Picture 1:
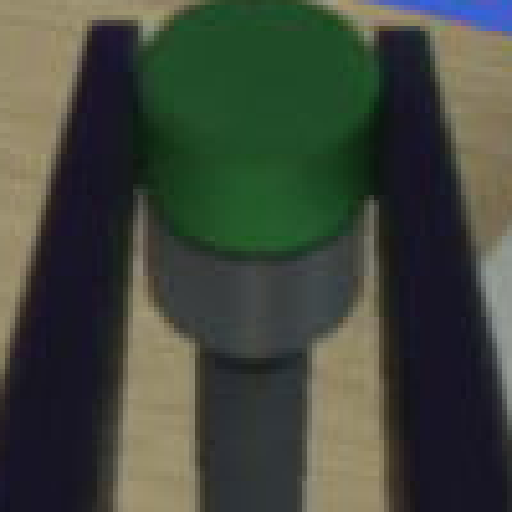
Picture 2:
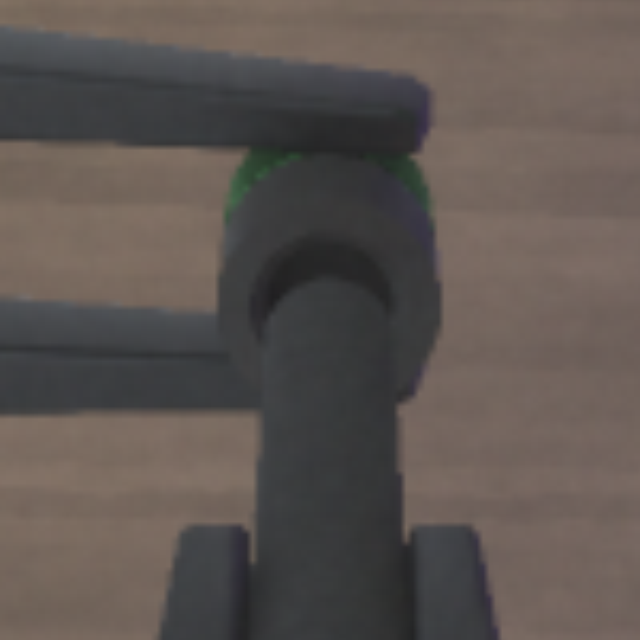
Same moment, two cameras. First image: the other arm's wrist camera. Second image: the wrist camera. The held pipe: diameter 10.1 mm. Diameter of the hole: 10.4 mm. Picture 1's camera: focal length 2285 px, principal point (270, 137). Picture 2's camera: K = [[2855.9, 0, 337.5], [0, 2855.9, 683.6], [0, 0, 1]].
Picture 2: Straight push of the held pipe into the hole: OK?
Yes. It's lined up and straight, so slide it straight in.
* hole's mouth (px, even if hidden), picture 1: (254, 270)
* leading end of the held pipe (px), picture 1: (253, 325)
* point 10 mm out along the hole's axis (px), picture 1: (253, 344)
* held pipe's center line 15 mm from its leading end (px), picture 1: (251, 429)
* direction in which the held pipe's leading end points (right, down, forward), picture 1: [0.02, -0.68, -0.73]
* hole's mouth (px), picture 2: (329, 308)
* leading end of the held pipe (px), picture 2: (329, 340)
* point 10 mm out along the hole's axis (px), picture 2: (329, 353)
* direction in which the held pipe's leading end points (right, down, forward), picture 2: [0.00, -0.46, 0.89]
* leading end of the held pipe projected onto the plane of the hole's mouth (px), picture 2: (329, 308)
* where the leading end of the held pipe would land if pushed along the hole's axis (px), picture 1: (254, 270)

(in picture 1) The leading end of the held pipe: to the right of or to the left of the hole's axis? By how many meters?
0.0000 m
